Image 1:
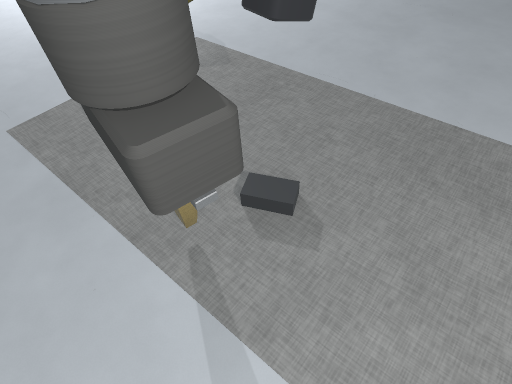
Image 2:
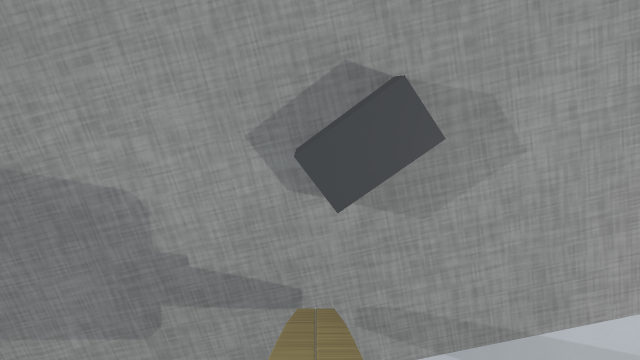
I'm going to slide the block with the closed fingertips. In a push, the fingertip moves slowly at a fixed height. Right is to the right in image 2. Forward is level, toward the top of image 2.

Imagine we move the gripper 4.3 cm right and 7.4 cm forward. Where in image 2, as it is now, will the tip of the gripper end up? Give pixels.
(449, 114)

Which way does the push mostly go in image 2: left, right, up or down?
up

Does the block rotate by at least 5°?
Yes.

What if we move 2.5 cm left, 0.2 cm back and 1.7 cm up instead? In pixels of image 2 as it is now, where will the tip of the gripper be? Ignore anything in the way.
(238, 355)

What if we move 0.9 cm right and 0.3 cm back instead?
(340, 323)

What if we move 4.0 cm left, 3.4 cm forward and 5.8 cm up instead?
(103, 351)

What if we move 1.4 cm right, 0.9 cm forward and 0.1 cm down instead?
(353, 293)

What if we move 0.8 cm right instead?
(337, 317)
